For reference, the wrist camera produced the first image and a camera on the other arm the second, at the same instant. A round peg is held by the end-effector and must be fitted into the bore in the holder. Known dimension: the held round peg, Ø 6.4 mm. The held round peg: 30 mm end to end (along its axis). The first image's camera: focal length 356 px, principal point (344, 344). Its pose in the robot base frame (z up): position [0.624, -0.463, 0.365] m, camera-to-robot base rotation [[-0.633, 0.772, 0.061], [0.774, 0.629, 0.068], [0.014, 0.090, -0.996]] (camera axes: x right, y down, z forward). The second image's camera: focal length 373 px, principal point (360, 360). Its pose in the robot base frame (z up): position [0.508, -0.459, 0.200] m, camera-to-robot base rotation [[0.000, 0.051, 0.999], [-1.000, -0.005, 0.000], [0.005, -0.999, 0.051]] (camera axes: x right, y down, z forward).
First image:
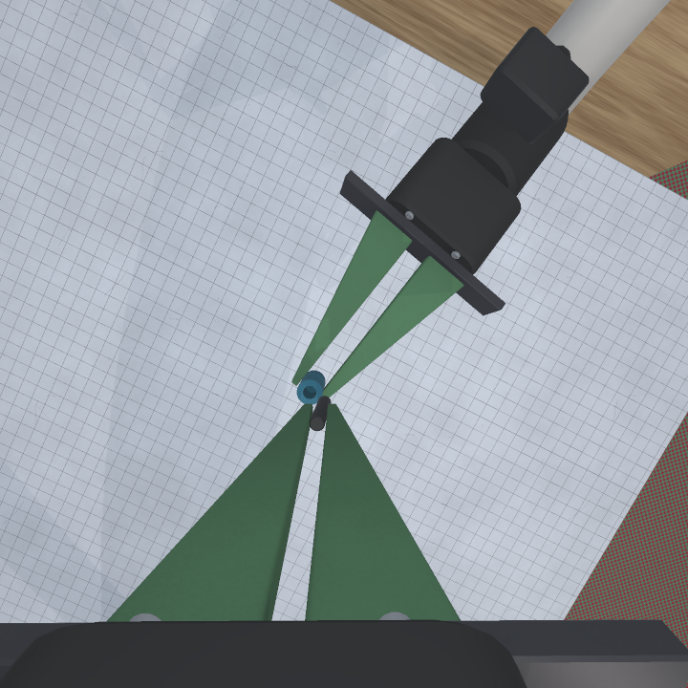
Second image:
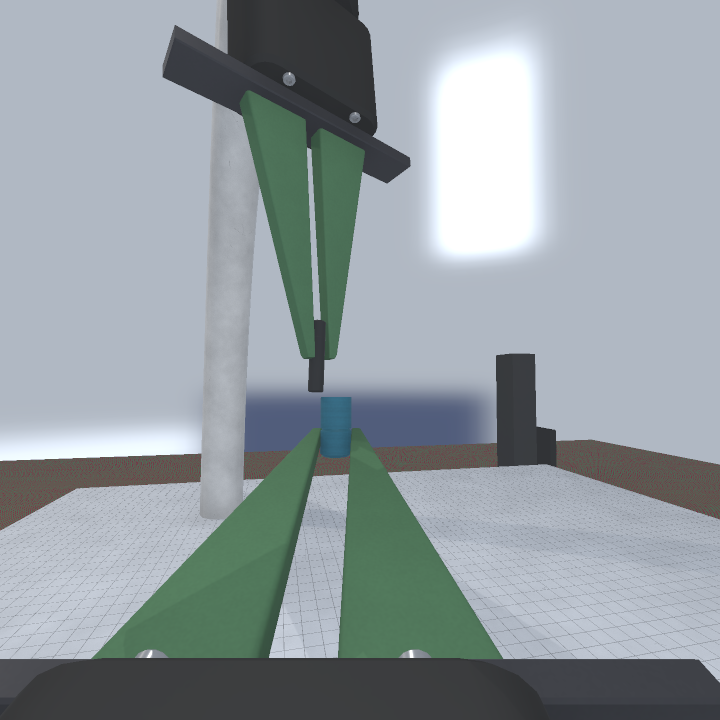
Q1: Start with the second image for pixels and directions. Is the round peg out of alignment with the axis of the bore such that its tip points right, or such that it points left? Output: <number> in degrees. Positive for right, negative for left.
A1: -1
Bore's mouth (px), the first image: (309, 392)
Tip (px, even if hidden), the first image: (324, 401)
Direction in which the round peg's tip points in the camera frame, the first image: [0.05, -0.14, 0.99]
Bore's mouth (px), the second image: (336, 396)
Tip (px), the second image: (315, 392)
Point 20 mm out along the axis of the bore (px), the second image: (336, 349)
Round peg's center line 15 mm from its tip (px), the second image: (316, 356)
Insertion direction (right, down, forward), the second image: [0.00, 1.00, -0.10]
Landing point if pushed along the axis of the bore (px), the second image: (315, 396)
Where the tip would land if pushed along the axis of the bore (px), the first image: (324, 400)
